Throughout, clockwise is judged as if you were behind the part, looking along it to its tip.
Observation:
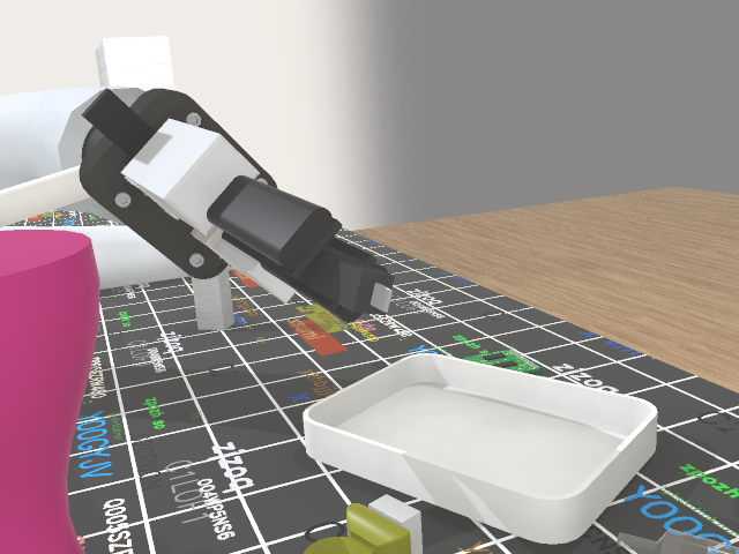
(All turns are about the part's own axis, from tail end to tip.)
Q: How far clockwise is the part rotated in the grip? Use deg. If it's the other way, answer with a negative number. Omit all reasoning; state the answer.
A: 31
